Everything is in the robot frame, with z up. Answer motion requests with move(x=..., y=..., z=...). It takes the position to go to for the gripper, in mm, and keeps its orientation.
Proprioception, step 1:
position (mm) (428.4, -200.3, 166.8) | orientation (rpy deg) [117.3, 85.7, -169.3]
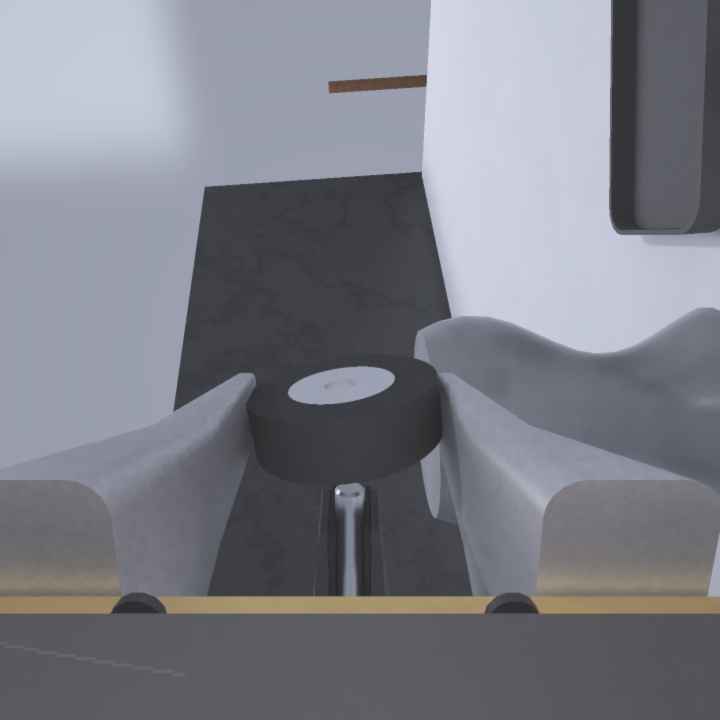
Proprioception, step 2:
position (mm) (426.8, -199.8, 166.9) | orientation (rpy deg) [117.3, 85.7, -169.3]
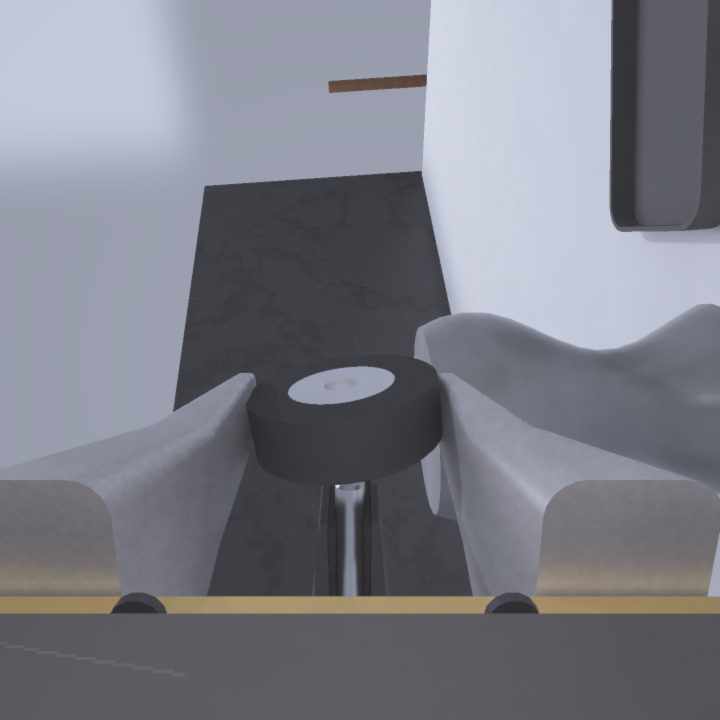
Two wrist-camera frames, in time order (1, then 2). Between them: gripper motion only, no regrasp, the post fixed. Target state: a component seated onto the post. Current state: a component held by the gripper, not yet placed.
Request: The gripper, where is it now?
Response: (426.8, -199.8, 166.9)

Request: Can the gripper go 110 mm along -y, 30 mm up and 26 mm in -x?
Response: move(x=400.8, y=-309.8, z=196.9)
